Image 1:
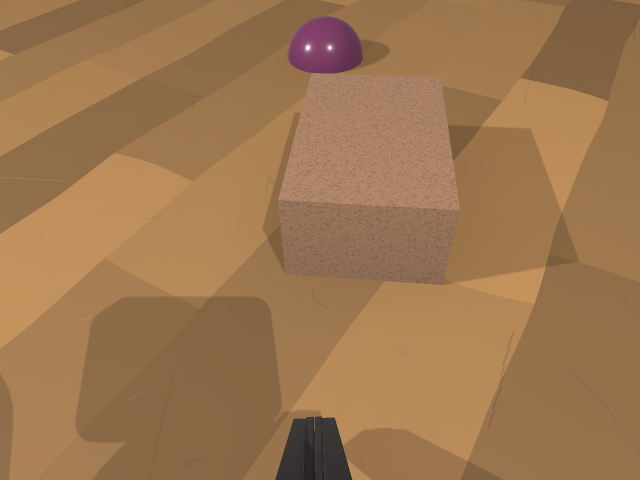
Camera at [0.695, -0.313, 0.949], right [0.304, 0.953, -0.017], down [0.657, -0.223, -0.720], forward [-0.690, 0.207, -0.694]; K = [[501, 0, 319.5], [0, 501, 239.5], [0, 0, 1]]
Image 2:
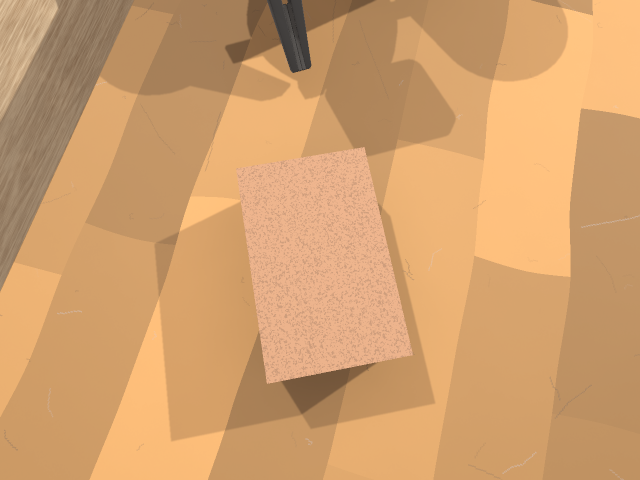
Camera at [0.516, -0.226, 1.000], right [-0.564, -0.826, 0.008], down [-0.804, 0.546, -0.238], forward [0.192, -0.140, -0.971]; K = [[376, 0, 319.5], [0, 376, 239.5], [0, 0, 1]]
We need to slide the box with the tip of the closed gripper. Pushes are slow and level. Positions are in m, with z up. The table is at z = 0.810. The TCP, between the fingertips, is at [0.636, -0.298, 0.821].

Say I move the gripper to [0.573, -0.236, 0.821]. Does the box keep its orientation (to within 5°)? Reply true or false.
false

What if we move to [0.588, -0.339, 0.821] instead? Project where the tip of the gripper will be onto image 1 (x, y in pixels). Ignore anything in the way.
[145, 329]

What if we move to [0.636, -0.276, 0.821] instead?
[392, 405]

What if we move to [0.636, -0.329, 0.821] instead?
[196, 466]
